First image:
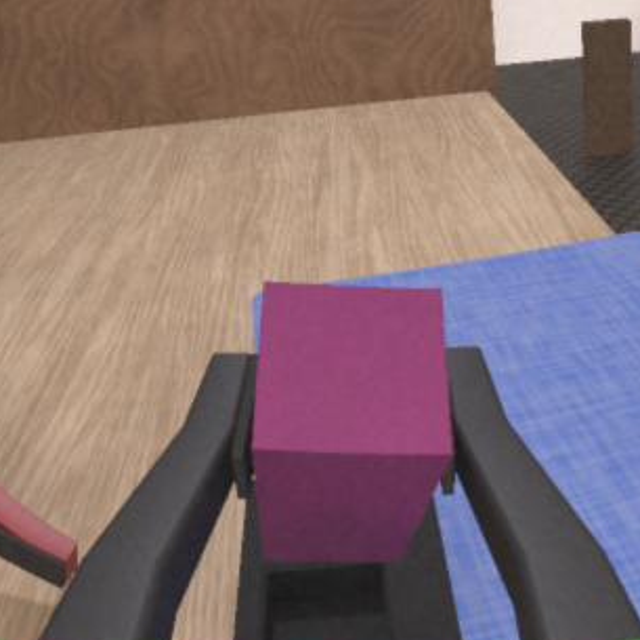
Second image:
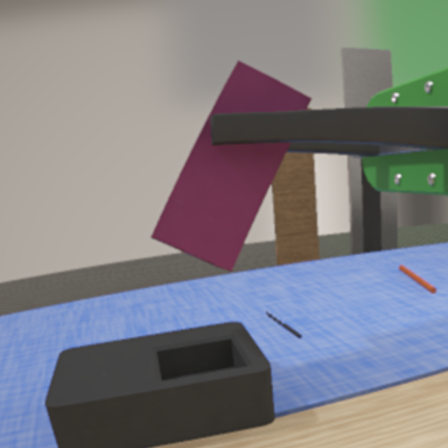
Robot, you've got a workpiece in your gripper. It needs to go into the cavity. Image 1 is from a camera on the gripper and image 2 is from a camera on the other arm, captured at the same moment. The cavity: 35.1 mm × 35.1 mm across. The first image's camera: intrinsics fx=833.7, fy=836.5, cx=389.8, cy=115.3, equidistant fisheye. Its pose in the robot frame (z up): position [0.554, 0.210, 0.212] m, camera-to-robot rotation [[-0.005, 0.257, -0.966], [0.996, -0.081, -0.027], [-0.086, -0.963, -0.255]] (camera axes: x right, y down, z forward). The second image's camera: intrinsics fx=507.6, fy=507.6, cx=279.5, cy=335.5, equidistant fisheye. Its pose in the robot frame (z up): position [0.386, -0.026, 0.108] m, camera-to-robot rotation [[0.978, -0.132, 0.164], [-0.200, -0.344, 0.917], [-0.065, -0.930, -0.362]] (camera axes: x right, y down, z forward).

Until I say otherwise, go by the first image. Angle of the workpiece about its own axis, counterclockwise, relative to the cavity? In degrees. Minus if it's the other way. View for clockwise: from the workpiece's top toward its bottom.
-3.0
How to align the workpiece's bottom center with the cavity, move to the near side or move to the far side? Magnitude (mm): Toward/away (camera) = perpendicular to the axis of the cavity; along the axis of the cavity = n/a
2.2 mm to the far side
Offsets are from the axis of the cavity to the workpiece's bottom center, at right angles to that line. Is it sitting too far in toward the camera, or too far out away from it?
Too far in toward the camera
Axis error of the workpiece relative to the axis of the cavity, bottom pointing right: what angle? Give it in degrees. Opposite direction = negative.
-4.7
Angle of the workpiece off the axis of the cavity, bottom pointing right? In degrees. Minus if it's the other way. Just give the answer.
-4.7
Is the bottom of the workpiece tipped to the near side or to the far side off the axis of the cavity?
far side
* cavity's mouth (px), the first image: (324, 605)
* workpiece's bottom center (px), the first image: (332, 499)
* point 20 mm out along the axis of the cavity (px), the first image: (314, 558)
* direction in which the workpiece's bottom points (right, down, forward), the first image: [-0.11, 0.69, 0.71]
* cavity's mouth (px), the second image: (198, 355)
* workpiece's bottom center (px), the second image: (187, 253)
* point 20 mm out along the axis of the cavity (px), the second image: (193, 311)
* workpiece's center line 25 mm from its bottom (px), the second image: (212, 198)
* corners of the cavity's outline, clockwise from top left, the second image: (155, 347), (230, 335), (248, 364), (161, 379)
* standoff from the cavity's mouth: 42.7 mm
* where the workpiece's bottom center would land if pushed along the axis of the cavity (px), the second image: (199, 348)
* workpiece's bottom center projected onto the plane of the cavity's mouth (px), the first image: (350, 606)
